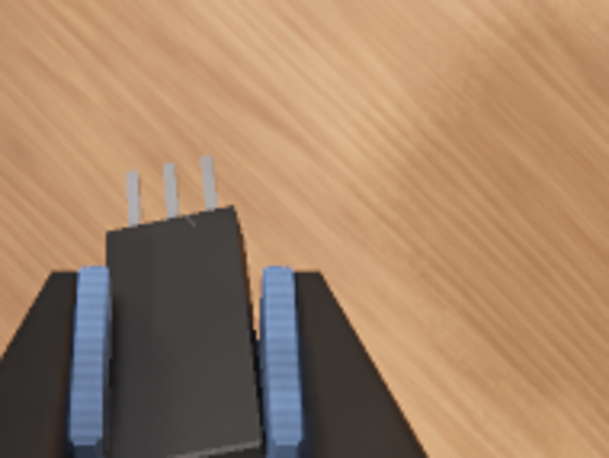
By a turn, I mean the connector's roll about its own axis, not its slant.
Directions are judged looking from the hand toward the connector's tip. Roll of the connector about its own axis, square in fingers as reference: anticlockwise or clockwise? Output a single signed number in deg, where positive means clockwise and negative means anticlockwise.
-13

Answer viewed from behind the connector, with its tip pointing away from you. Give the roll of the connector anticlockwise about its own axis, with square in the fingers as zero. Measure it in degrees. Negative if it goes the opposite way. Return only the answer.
+13
